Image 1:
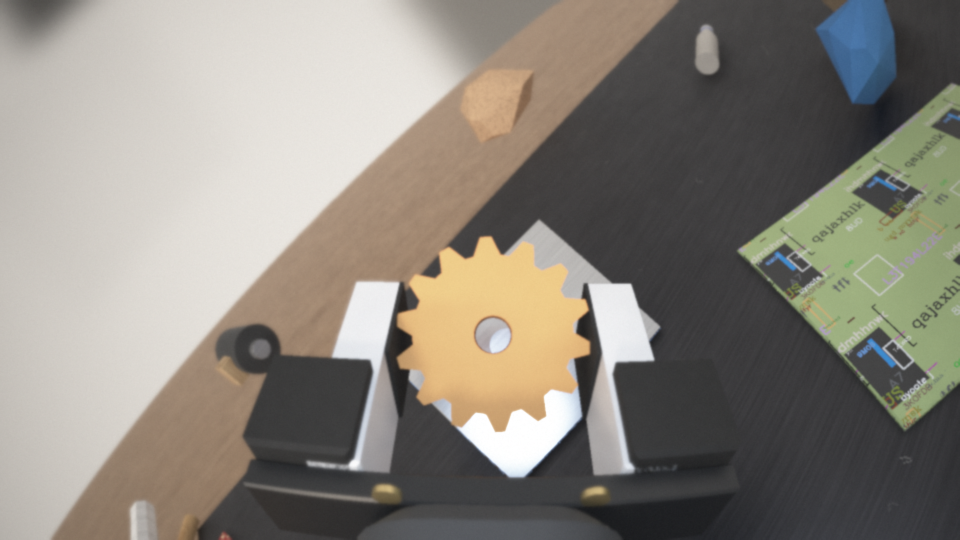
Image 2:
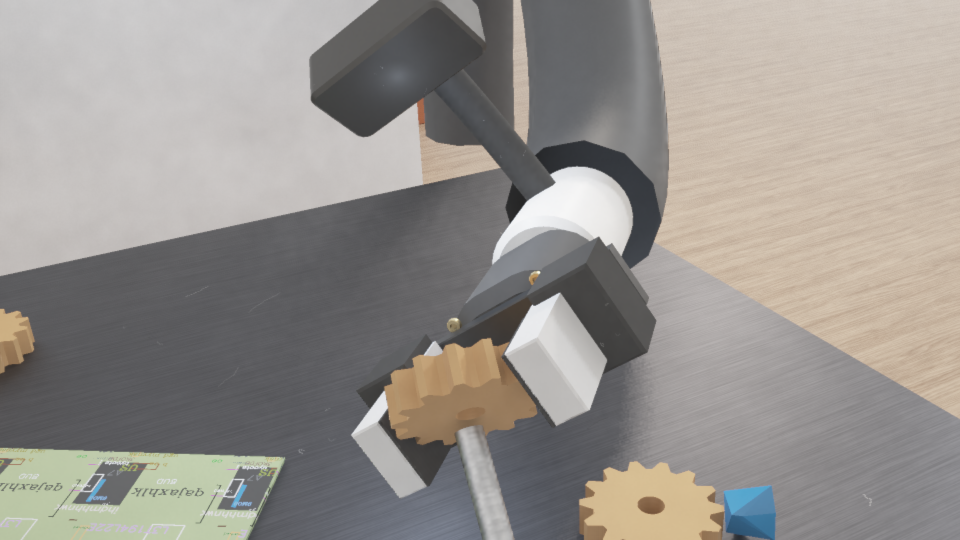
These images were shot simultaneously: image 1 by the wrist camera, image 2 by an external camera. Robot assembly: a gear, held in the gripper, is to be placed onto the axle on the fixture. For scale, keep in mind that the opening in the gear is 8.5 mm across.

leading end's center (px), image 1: (493,335)
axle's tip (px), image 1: (506,344)
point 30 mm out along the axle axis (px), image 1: (503,322)
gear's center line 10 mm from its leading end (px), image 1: (493,334)
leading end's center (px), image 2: (470,413)
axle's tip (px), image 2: (468,430)
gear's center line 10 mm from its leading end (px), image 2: (463,380)
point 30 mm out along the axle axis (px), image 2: (441,330)
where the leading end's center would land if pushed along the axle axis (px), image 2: (474,426)
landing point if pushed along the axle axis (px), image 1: (493,337)
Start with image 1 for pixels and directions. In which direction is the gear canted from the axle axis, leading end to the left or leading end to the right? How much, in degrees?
2 degrees left
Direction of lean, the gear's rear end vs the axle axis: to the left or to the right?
right
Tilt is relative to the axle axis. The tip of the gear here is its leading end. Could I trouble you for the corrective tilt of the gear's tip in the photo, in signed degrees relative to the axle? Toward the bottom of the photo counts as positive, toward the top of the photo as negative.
+9°
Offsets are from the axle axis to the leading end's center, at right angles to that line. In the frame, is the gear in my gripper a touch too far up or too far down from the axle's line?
up
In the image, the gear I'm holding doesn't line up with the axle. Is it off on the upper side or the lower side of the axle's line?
upper
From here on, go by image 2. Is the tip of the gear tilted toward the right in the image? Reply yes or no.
no
